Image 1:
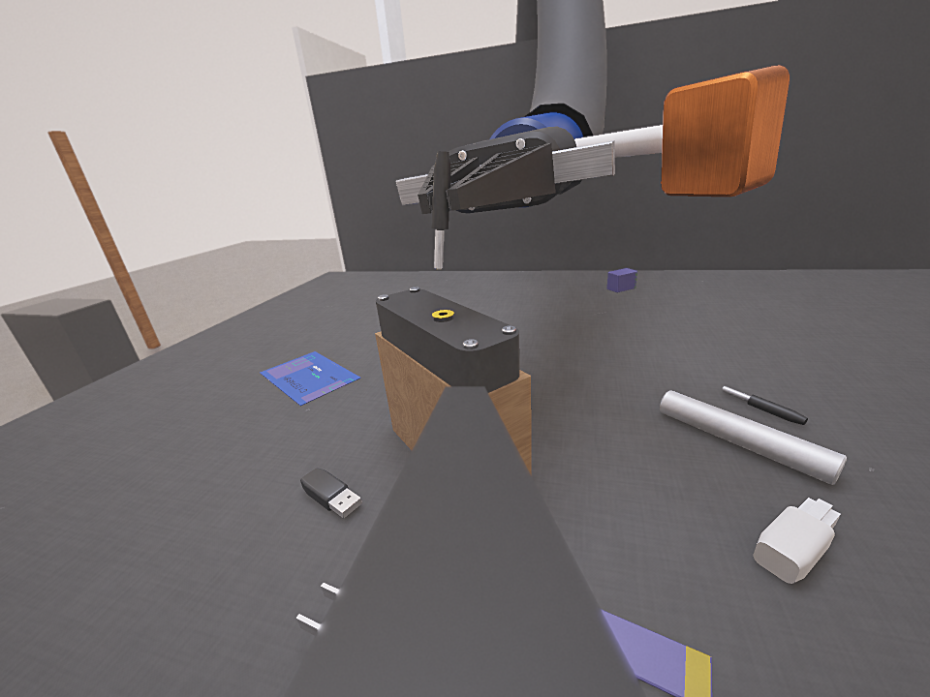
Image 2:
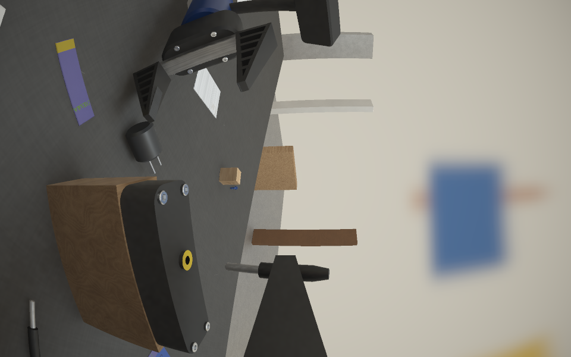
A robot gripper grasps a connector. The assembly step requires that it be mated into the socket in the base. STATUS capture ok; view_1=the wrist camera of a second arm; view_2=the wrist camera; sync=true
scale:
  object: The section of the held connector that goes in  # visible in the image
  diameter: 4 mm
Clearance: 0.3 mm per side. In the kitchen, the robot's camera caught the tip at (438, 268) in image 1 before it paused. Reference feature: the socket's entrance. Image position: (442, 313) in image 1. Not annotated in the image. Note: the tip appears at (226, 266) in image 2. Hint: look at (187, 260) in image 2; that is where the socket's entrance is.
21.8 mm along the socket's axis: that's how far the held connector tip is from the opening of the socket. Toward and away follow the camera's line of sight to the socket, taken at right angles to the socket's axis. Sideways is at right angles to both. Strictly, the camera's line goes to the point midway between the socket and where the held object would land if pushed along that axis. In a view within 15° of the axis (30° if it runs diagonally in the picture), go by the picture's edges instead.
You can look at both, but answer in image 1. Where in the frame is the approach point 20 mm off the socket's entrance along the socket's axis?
(438, 273)
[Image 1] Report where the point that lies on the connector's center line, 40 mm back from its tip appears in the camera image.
(442, 174)
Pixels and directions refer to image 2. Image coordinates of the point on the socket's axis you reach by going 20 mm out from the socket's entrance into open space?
(223, 263)
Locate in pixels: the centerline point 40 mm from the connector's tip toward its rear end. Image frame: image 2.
(308, 273)
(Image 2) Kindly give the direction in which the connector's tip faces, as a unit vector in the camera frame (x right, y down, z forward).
[-0.96, 0.04, 0.27]
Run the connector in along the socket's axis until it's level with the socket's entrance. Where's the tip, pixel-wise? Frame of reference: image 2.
(187, 262)
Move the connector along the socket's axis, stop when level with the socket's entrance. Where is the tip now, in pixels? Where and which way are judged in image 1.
(442, 313)
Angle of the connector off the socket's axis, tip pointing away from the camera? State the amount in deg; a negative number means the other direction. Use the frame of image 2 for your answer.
8
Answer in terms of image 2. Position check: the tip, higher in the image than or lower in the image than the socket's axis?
lower
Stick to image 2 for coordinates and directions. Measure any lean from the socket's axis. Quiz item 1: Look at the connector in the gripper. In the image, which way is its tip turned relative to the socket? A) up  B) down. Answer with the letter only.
A
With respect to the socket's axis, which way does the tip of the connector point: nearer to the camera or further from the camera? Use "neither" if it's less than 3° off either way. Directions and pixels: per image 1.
neither
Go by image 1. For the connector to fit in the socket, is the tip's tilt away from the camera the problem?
No
